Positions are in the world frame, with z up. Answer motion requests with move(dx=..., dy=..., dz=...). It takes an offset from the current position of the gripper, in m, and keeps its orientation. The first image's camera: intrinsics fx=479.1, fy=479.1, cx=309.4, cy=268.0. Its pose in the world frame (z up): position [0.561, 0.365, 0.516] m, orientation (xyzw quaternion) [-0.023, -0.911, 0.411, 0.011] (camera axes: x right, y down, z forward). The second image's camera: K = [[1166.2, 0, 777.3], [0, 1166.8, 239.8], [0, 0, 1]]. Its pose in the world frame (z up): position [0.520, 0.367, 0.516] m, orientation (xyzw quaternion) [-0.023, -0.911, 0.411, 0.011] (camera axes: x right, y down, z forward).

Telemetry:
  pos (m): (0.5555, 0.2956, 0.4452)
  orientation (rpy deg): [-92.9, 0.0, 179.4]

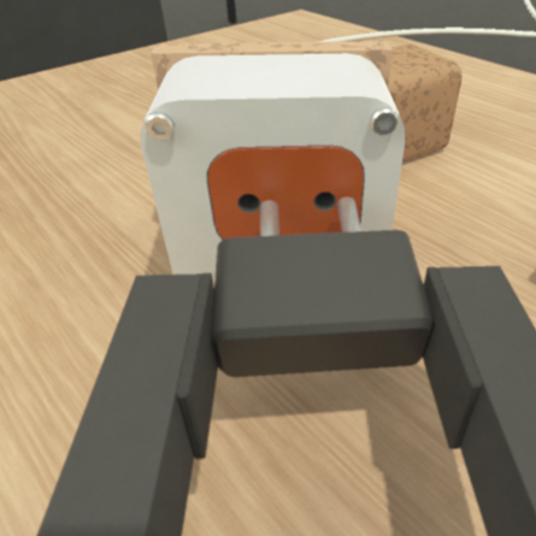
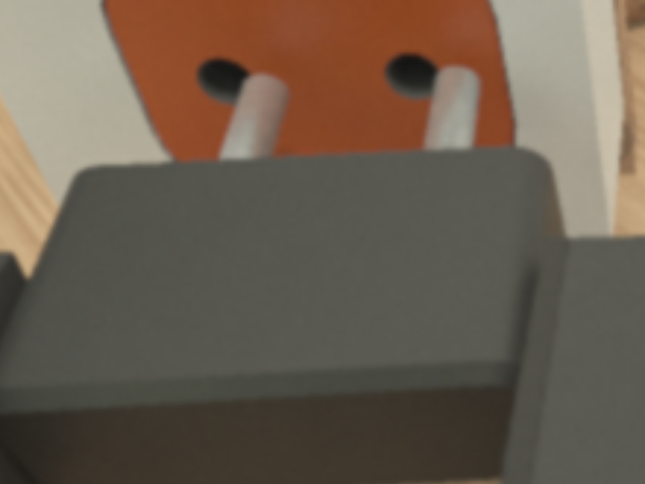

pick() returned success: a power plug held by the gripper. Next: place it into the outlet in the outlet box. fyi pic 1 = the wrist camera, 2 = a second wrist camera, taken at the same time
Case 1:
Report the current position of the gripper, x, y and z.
(0.5555, 0.2956, 0.4452)
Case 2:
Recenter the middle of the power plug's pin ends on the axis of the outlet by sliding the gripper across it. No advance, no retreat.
move(dx=0.0051, dy=0.0000, dz=-0.0007)
